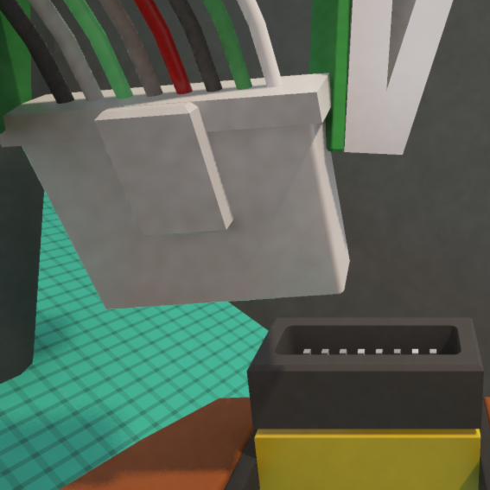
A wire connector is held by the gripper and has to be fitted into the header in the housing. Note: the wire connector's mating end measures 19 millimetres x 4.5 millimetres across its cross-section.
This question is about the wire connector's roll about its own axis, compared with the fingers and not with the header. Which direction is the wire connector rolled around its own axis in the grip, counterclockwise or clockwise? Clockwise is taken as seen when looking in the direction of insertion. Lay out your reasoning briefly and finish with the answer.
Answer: Across its leading end, its midline runs from (120, 293) to (347, 277)
Square in the fingers, that would run from (102, 322) to (345, 253)
So it's rolled about 21° clockwise
Final answer: clockwise
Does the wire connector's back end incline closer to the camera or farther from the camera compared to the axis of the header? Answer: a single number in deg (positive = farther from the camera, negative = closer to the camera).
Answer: -10
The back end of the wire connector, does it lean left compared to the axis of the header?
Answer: yes
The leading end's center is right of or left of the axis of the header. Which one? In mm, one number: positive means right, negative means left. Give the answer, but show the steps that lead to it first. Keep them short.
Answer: Leading end at (233, 285), header at (369, 339)
Gap along the axis ≈ 11.6 mm
Pushed straight in, it lands at (247, 402)
Its miss has a component of 125.8 px left
Scale that way ≈ 10.4 px/mm
Offset = 125.8 / 10.4 = 12.1 mm
Final answer: -12.1
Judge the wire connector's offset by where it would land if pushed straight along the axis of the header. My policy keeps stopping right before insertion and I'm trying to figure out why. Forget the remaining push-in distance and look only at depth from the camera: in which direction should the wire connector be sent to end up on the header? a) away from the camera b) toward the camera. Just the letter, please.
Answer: a
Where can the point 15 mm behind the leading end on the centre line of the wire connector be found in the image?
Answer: (176, 111)
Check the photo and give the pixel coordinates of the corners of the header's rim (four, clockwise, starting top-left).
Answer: (286, 325), (457, 325), (462, 354), (272, 354)
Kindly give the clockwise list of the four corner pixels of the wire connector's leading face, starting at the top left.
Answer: (135, 275), (350, 260), (344, 296), (103, 312)
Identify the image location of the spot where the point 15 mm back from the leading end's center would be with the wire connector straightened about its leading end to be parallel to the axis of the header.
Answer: (212, 102)
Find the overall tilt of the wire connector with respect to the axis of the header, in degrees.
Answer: 13°
